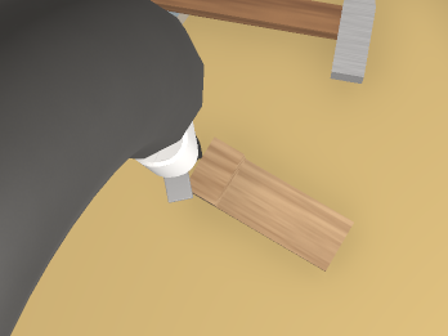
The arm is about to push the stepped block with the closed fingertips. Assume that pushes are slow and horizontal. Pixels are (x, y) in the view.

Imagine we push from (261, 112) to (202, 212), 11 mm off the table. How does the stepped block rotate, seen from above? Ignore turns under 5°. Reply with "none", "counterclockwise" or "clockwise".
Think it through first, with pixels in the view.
In the view, it goes mostly down.
The center of mass is at (256, 198).
The push's line passes left of the center of mass.
Pushing down, left of the center of mass, turns it counterclockwise.
Answer: counterclockwise
